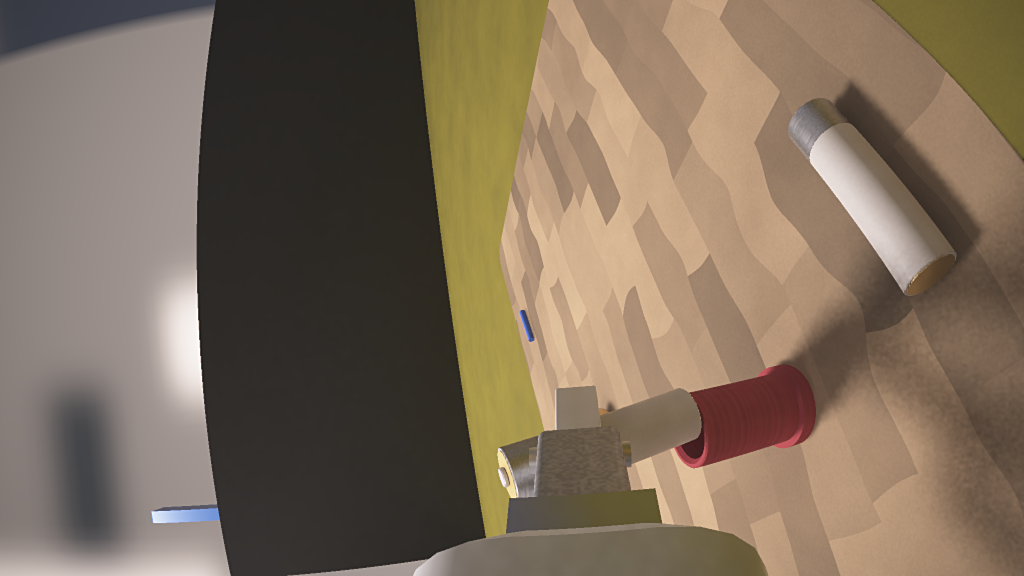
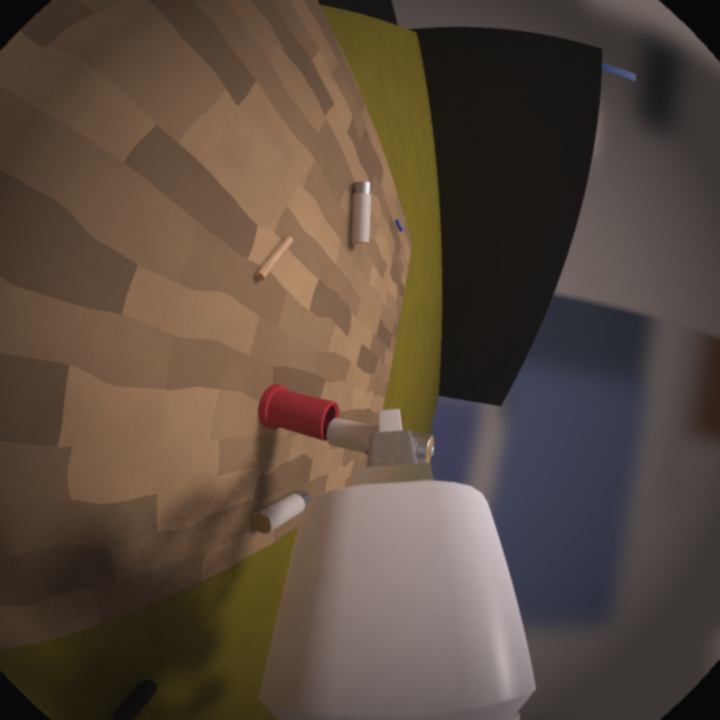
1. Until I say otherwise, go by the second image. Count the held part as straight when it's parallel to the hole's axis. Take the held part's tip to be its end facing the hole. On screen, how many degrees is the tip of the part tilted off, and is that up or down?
2°, down
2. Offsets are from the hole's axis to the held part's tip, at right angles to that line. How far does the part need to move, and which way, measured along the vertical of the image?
4.6 mm toward the top
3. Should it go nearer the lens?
Yes
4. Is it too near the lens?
No
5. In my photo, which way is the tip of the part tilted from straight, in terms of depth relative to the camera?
Away from the camera
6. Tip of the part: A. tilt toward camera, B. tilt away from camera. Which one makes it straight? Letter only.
A
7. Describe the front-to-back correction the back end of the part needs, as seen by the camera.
Leaning away from the camera
